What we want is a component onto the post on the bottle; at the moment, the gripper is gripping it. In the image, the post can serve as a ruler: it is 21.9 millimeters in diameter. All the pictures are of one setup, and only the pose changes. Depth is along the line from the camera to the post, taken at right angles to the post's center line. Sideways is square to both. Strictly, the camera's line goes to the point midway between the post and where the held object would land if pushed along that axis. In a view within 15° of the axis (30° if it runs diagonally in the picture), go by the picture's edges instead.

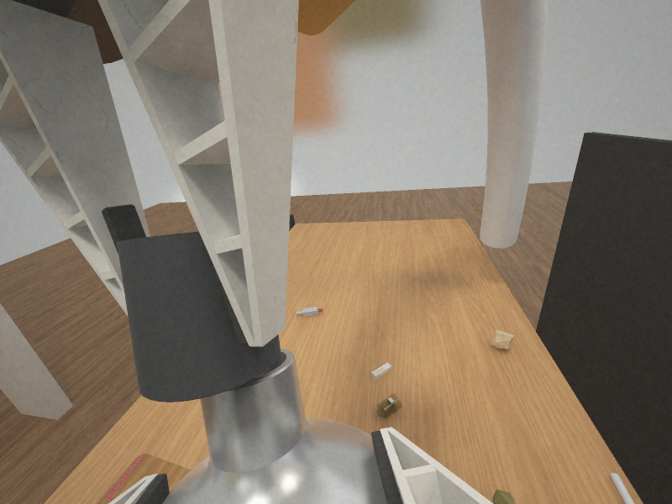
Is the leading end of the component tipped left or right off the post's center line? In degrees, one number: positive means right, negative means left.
-2

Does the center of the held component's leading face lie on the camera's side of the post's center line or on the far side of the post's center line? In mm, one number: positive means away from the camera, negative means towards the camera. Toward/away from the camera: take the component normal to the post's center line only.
-4.8

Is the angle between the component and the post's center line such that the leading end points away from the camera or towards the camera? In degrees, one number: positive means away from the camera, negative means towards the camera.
5

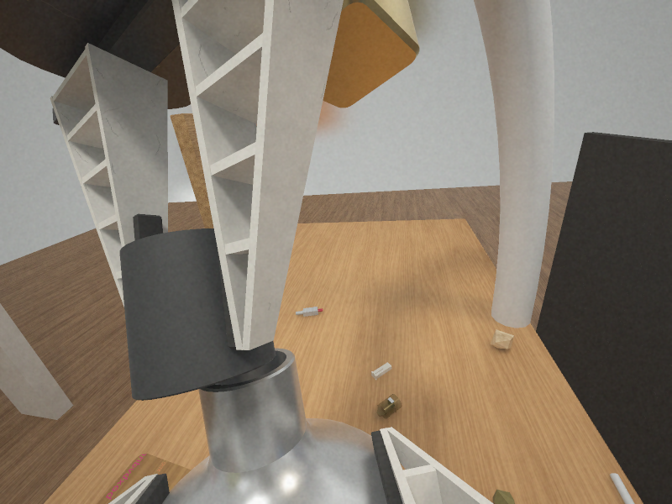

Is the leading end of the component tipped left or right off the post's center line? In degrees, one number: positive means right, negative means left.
-1

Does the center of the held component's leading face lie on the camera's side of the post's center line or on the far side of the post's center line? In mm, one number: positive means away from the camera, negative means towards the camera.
-4.9

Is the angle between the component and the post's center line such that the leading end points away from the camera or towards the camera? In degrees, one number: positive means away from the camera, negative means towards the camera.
-10

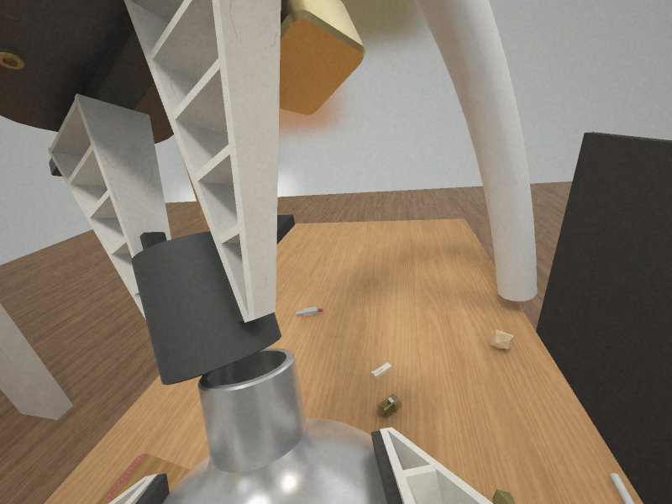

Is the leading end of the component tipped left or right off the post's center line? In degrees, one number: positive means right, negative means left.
6

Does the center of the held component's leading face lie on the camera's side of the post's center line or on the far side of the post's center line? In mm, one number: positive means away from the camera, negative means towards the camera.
2.5

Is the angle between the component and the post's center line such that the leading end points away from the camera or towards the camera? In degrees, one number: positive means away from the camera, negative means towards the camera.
-9

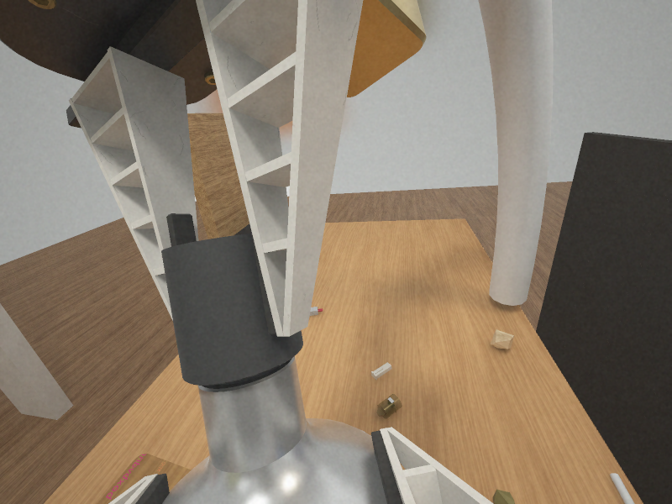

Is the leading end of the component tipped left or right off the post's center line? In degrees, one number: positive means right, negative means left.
0

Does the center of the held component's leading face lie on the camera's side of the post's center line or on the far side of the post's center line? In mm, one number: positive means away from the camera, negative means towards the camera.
0.0

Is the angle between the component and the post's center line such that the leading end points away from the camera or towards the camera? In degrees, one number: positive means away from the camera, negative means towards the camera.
0

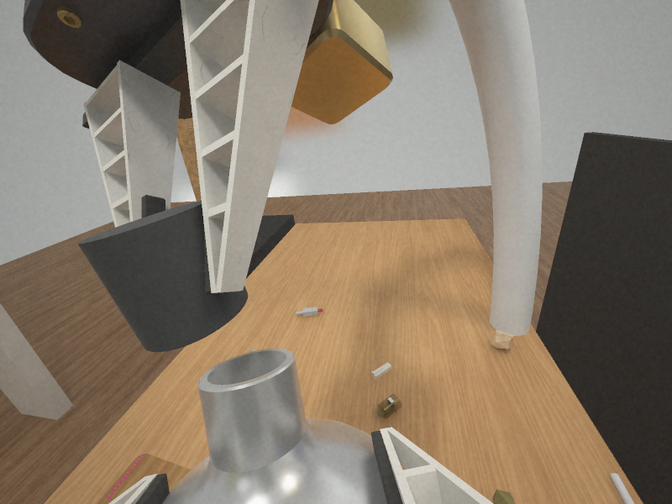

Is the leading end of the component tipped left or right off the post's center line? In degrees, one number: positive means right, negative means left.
14

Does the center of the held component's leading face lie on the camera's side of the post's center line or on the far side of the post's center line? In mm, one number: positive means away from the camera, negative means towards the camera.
13.1

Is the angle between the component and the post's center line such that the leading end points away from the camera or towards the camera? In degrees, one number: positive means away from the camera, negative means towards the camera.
17

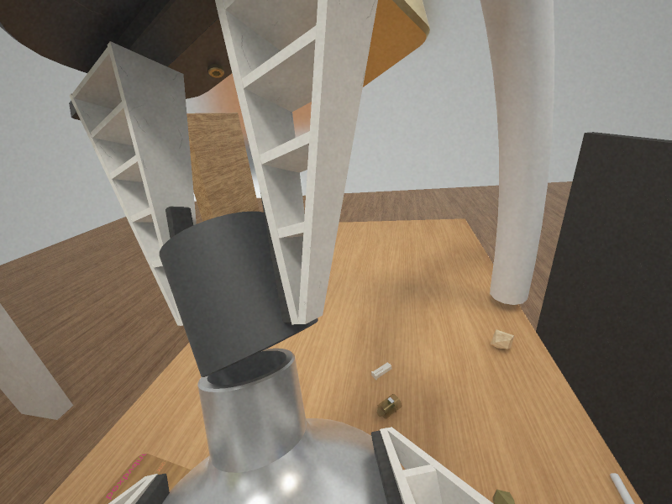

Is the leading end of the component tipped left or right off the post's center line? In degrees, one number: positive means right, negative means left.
11

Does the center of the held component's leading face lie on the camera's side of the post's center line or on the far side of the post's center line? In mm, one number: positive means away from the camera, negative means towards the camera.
-4.3

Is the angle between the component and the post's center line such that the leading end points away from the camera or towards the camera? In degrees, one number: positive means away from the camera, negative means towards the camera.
-14

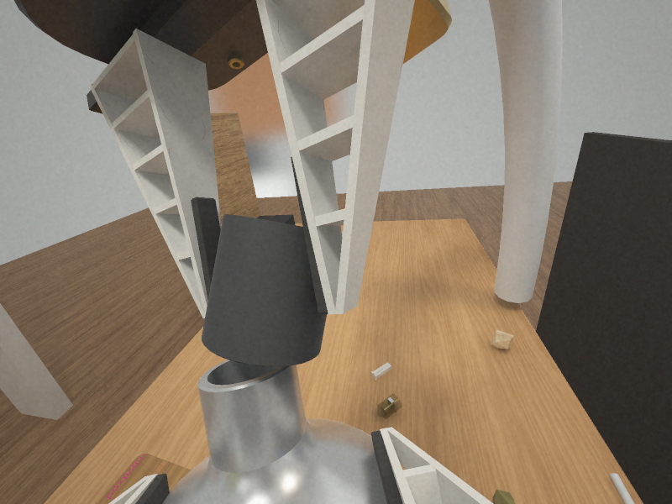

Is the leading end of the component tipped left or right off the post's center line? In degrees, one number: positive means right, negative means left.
-19

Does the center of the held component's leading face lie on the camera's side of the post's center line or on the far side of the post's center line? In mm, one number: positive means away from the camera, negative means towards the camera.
-1.7

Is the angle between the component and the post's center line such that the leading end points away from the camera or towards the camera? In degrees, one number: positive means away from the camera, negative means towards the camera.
7

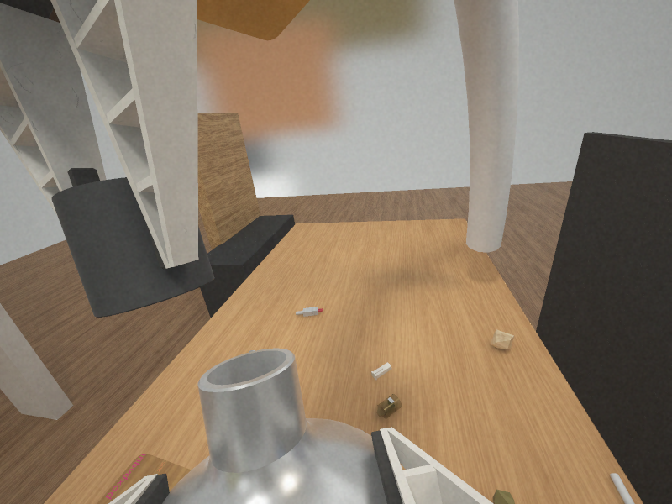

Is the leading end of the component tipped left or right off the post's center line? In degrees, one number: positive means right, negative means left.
7

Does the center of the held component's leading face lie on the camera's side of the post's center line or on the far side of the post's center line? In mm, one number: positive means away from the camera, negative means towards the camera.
15.4

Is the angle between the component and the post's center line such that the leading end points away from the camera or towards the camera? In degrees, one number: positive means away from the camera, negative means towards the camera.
4
